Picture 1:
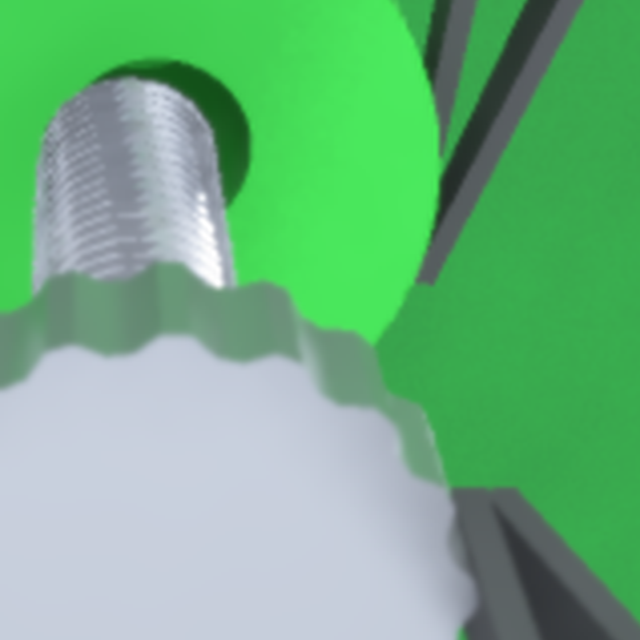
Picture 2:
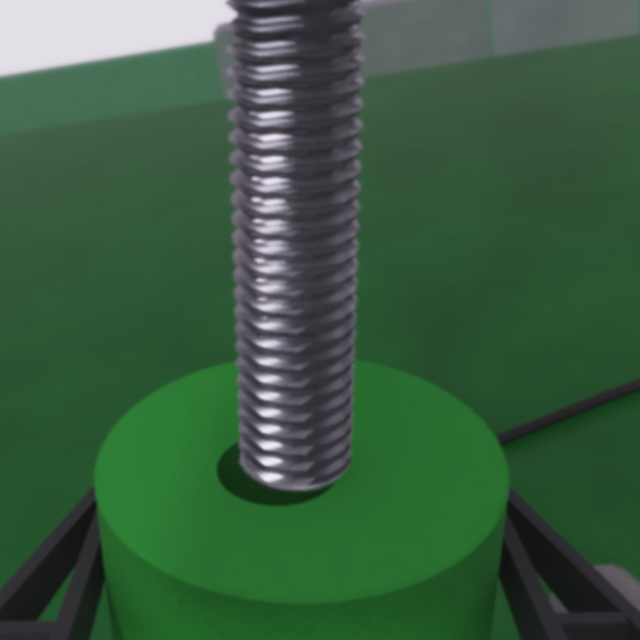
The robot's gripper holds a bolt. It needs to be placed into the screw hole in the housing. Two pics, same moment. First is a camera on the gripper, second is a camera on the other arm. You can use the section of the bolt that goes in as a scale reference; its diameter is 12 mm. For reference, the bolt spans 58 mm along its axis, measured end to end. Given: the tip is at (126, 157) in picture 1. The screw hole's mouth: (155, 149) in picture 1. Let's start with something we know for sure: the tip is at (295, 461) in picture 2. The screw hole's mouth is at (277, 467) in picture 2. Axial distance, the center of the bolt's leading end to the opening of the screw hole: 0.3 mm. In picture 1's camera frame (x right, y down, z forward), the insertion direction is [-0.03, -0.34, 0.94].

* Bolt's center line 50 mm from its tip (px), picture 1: (148, 538)
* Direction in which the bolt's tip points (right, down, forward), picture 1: [-0.03, -0.34, 0.94]
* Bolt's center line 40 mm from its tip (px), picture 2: (295, 80)
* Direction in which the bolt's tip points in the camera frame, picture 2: [0.01, 0.89, 0.45]
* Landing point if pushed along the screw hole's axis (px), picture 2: (295, 463)
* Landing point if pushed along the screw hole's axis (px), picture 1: (126, 155)
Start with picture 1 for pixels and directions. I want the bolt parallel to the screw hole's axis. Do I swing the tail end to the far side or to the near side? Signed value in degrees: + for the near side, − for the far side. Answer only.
0
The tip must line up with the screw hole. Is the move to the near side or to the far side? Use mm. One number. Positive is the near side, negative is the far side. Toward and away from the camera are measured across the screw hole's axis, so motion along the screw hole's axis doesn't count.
0.3
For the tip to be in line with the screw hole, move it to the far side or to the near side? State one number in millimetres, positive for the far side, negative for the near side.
-0.3
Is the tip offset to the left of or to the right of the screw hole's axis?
Left
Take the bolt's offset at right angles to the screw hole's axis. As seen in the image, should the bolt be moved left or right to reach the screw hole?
Right
